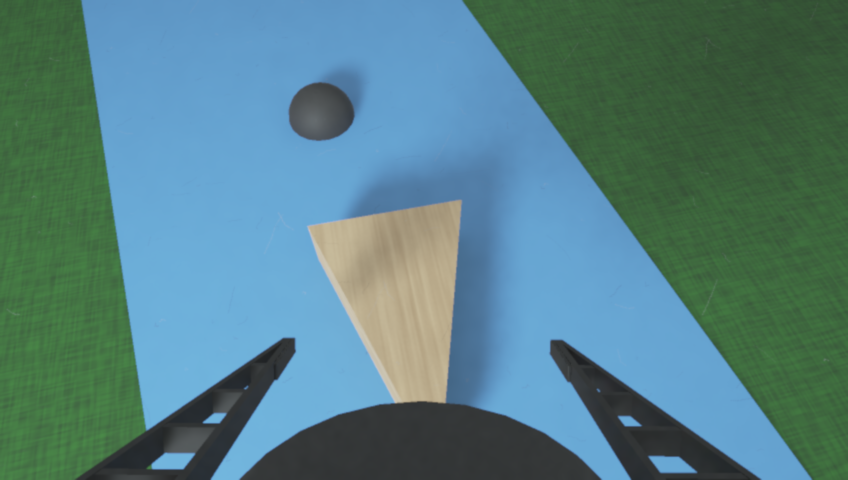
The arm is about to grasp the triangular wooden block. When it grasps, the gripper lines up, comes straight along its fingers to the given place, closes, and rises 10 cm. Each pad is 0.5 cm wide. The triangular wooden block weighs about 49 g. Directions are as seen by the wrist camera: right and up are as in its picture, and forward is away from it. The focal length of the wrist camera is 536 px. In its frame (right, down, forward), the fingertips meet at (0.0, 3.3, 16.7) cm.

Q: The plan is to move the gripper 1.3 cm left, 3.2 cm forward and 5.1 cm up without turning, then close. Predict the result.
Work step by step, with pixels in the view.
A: Open fingertips: (280, 191) and (493, 192)
Their height above the table: 4.4 cm
Way in: clear.
Between the pads: nothing. They close 2.4 cm to the side of it.
Answer: The fingers miss it, and close on air.
